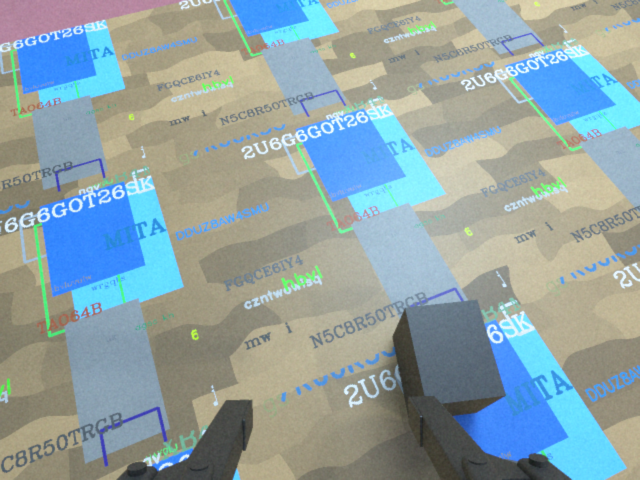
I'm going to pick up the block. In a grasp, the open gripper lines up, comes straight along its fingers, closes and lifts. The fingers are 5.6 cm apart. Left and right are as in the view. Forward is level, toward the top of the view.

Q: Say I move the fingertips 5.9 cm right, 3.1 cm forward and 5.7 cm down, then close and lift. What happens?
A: It's held firmly, and lifts cleanly.

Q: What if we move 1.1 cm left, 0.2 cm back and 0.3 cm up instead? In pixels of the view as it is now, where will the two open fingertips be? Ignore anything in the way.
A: (219, 416) and (378, 413)

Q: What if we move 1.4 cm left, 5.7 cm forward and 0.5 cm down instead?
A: (230, 276) and (360, 274)
